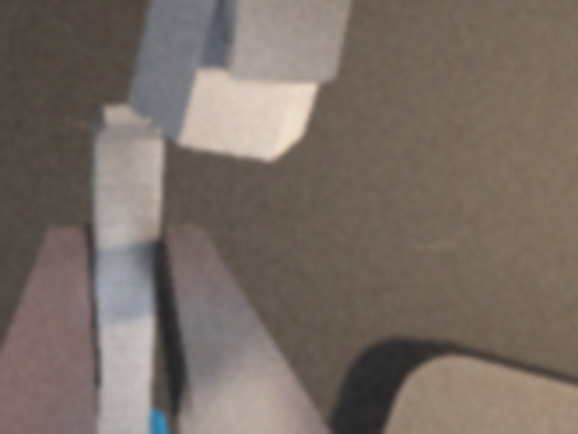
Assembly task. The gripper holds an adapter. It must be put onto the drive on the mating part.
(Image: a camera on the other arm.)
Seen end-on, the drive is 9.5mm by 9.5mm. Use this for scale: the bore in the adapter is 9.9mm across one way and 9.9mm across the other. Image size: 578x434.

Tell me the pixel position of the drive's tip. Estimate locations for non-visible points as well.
[126, 114]
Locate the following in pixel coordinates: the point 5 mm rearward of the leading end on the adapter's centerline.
[223, 87]
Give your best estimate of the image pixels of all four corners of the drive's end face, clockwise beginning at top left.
[97, 103], [152, 102], [157, 126], [100, 127]
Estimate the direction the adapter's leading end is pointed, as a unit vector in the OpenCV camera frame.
[-0.17, 0.88, 0.44]
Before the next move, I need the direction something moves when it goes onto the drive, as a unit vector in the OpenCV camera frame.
[0.02, 0.87, 0.49]
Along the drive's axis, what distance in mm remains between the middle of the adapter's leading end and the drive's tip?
3.2 mm
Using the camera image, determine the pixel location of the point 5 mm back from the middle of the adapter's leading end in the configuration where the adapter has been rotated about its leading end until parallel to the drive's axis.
[216, 87]
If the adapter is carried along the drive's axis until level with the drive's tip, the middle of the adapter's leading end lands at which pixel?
[212, 145]
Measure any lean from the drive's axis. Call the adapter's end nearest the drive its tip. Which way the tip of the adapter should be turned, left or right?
It should be turned to the right.
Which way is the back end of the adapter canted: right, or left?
It's canted right.
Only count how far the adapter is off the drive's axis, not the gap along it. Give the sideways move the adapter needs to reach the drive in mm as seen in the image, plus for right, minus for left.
-11.6 mm
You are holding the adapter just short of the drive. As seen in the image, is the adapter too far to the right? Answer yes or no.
Yes
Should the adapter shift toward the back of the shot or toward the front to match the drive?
Toward the back
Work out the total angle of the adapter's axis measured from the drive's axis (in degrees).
11°
